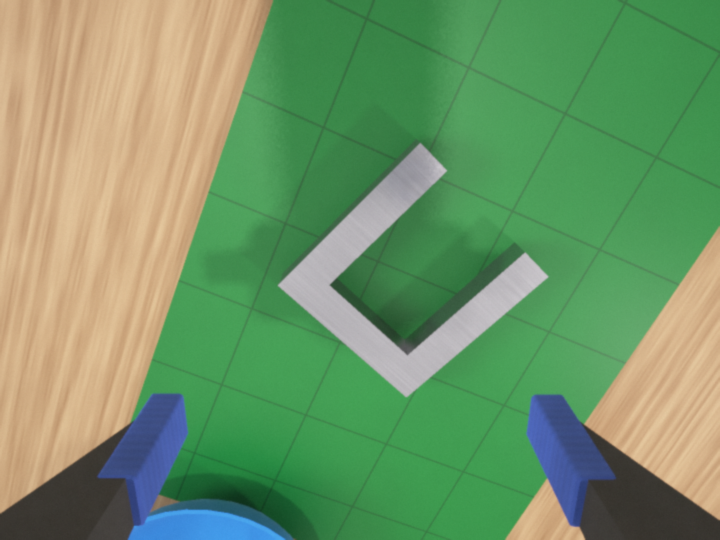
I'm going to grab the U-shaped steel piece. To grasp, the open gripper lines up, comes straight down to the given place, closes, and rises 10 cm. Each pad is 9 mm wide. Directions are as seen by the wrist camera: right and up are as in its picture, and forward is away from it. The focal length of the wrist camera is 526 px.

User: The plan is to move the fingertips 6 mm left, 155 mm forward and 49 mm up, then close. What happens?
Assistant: It swings in the fingers, since they grip too far from its center of mass.
